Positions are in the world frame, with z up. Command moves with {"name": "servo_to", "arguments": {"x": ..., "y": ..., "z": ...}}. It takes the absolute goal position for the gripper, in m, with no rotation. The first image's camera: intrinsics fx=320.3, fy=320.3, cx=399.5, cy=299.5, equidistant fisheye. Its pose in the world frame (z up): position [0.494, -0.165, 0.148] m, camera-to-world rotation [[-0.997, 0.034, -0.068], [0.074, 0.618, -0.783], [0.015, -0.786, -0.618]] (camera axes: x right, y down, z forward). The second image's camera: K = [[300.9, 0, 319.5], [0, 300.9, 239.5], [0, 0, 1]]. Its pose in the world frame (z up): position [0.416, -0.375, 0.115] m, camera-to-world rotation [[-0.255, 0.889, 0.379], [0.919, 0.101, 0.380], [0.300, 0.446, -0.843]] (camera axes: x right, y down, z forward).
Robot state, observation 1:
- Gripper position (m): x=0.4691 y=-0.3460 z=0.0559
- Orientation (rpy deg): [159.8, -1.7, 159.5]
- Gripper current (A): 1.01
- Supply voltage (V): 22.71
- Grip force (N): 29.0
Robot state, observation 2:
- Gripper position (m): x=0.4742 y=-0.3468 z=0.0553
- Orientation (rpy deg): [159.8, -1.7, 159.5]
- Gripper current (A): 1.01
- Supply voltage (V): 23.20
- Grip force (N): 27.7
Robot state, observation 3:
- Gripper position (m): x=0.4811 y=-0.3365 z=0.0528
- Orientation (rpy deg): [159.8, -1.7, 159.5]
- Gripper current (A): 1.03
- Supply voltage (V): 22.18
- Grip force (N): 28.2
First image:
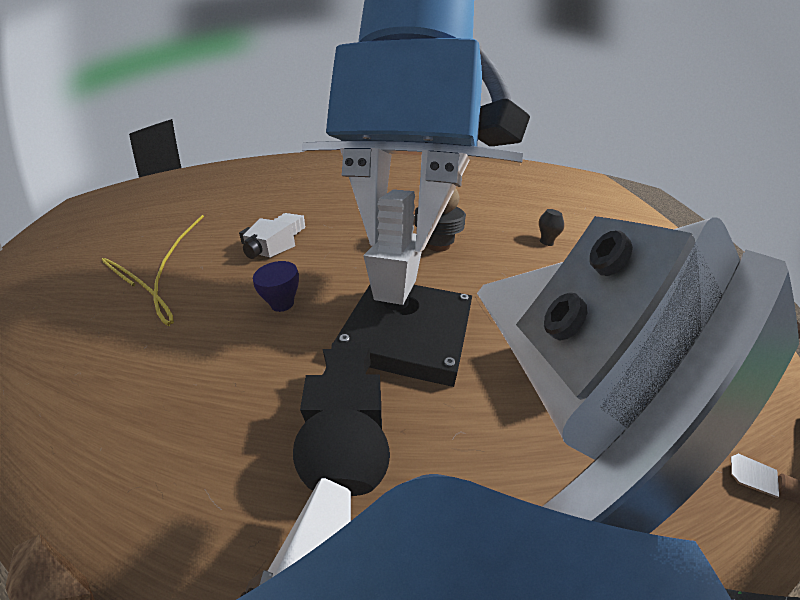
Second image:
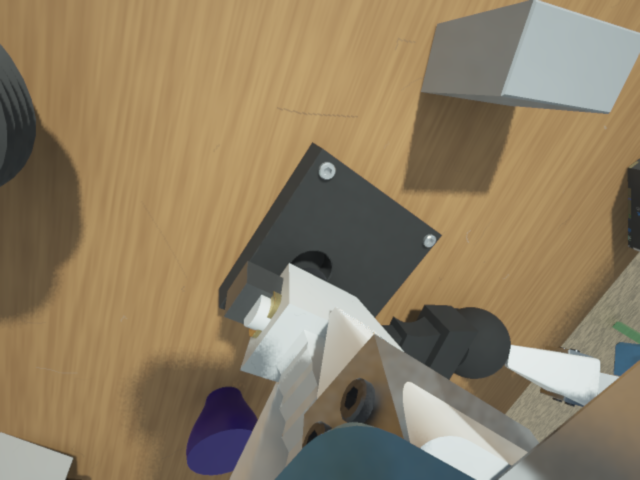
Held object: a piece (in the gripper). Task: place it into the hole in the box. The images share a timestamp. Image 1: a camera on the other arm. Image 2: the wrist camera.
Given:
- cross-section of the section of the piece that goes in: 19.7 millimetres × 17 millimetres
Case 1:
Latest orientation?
[159.8, -1.7, 159.5]
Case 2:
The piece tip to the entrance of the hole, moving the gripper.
{"name": "servo_to", "arguments": {"x": 0.4755, "y": -0.3360, "z": 0.0518}}
